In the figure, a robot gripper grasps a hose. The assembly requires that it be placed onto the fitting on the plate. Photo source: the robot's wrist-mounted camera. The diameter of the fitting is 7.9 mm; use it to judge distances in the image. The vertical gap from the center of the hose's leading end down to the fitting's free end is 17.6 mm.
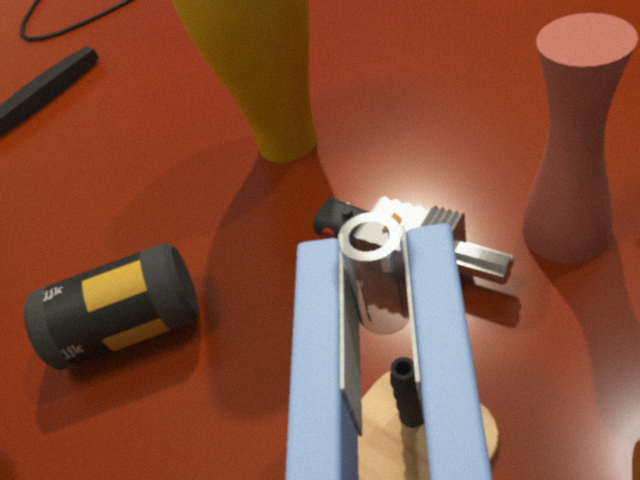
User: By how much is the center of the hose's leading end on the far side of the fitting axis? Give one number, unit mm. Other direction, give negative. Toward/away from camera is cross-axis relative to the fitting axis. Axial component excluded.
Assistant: 4.8
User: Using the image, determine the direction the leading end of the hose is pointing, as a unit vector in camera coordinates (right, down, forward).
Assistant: [0.19, 0.66, 0.73]
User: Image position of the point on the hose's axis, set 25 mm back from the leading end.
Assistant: (369, 239)
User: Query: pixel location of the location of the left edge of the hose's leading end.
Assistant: (358, 317)
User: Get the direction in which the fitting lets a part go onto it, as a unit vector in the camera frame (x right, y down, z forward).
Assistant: [0.20, 0.66, 0.72]
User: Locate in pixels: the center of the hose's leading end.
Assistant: (385, 311)
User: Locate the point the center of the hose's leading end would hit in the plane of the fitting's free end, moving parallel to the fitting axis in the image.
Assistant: (394, 352)
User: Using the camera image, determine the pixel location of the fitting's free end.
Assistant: (403, 368)
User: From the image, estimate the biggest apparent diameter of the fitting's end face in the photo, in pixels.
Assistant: 25 px
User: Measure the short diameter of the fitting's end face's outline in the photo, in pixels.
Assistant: 22 px
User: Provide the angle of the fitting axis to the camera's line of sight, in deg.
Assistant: 31°
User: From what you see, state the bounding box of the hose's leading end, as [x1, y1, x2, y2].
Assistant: [357, 289, 413, 335]
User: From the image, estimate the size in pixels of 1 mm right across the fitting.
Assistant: 4.1
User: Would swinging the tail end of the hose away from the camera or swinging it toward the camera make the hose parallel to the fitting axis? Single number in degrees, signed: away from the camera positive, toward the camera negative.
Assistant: 0
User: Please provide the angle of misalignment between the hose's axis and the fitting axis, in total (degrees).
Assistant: 1°
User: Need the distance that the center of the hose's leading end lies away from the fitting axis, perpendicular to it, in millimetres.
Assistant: 4.9 mm
